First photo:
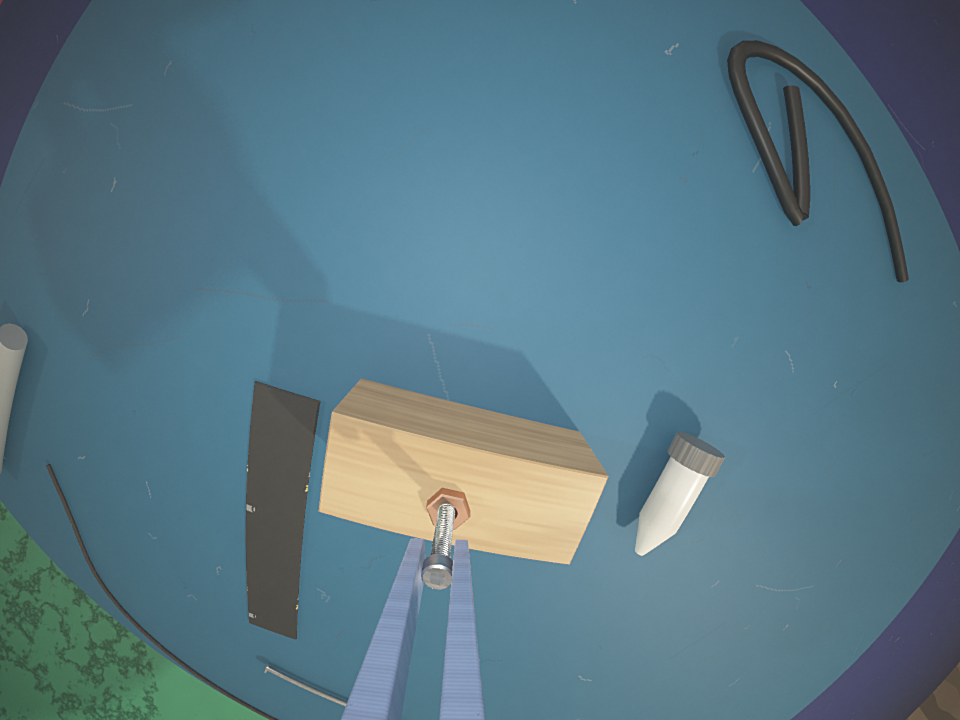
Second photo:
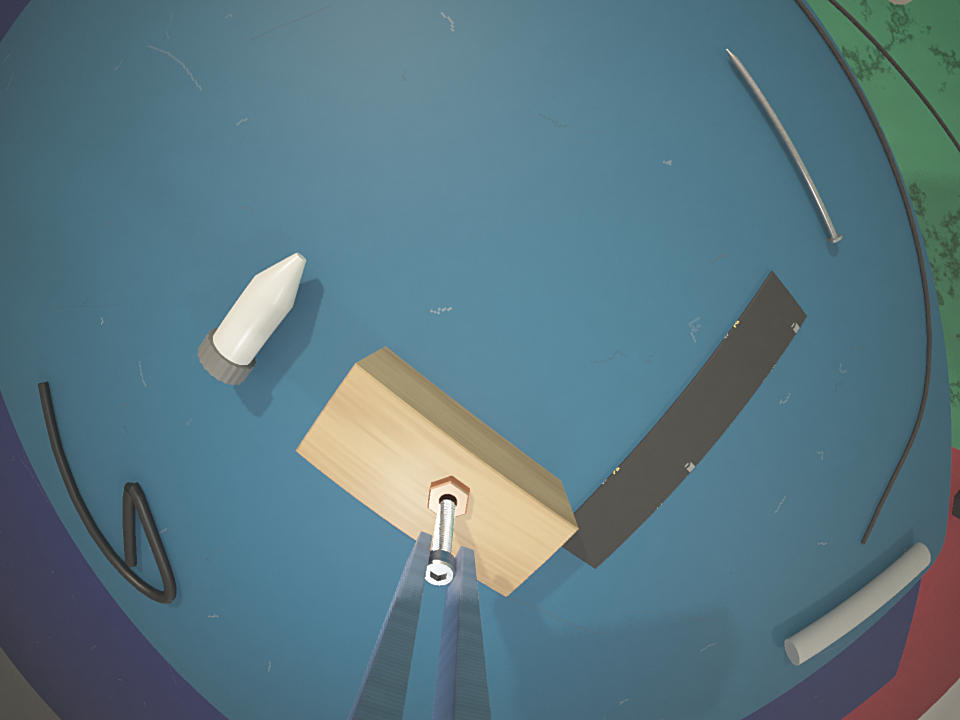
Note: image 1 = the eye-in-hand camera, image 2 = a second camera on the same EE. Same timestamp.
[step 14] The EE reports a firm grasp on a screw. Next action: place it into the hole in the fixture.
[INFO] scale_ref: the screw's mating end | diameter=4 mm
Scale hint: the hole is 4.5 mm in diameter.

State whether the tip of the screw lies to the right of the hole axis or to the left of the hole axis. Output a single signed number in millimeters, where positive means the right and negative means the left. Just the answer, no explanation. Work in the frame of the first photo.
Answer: -0.4

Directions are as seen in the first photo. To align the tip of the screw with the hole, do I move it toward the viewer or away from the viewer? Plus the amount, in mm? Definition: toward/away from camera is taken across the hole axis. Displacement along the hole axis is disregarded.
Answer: 1.0 mm away

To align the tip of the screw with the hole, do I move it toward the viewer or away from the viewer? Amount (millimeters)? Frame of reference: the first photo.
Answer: 1.0 mm away

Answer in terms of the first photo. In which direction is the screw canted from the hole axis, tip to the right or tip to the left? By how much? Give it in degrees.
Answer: 2 deg right

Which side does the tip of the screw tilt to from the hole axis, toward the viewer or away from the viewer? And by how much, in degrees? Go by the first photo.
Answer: 1 deg away
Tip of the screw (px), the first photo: [446, 510]
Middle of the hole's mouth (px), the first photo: [448, 513]
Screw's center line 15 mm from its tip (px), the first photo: [441, 547]
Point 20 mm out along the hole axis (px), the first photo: [444, 567]
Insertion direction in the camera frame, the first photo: [-0.03, -0.22, 0.97]
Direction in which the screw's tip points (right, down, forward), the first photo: [0.00, -0.20, 0.98]
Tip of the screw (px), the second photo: [447, 506]
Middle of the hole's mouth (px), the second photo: [447, 501]
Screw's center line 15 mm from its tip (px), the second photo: [442, 543]
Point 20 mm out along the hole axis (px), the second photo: [438, 550]
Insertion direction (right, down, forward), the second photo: [0.02, -0.16, 0.99]
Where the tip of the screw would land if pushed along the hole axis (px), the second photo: [447, 505]
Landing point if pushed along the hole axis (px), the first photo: [446, 509]

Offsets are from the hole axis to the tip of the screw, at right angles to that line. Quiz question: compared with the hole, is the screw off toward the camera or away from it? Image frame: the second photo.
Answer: Away from it
